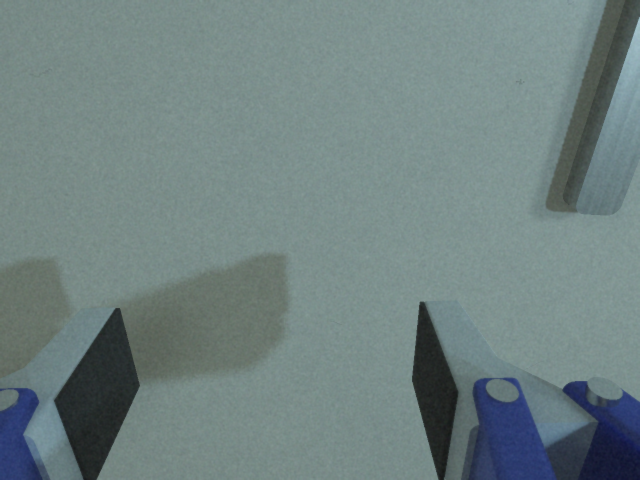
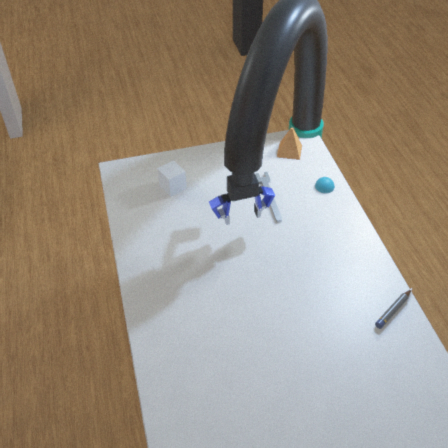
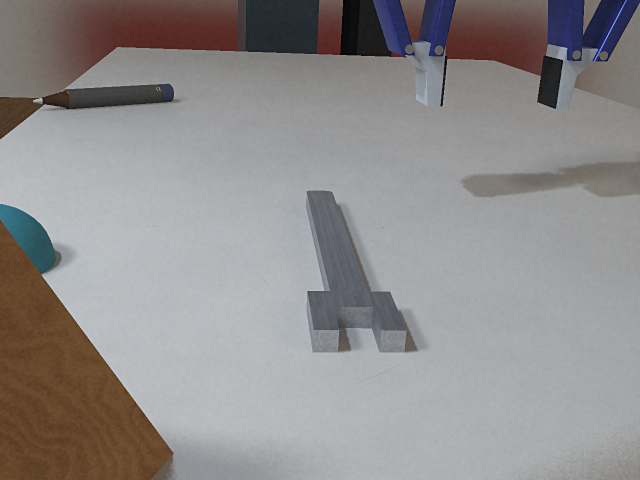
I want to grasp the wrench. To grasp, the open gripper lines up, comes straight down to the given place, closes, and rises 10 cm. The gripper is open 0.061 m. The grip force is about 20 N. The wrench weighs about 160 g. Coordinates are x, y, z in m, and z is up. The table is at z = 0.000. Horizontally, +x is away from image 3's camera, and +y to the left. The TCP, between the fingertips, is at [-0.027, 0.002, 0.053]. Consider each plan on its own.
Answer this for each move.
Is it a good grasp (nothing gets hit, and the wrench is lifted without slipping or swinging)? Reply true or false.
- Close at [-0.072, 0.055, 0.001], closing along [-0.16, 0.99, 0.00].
false
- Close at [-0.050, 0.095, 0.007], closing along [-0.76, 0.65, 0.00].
false
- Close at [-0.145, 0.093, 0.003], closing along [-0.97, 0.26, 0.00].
false
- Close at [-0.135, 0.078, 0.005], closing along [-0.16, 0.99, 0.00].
true
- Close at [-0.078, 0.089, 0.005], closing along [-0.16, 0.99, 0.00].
true
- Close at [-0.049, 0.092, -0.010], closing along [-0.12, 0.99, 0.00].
false
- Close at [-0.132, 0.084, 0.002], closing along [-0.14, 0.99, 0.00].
true
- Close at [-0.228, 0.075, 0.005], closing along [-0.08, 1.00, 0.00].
false
